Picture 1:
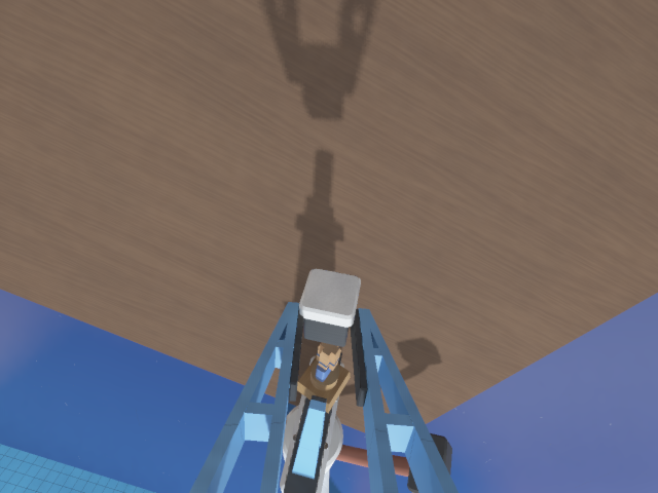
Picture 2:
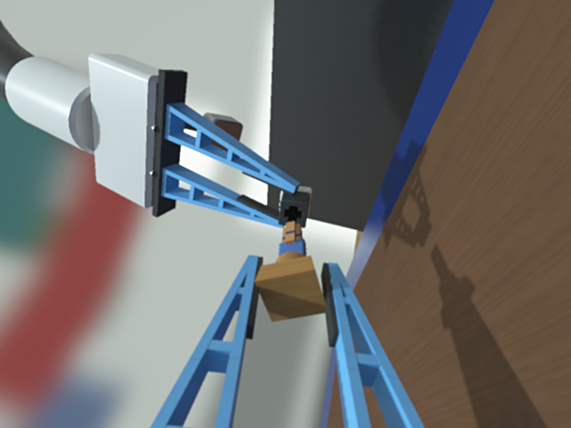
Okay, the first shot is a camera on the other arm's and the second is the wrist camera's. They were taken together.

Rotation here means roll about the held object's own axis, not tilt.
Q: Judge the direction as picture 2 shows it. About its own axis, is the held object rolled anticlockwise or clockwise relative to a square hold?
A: anticlockwise
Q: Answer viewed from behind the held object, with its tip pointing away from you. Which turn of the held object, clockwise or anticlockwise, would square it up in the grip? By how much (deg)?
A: 21° clockwise
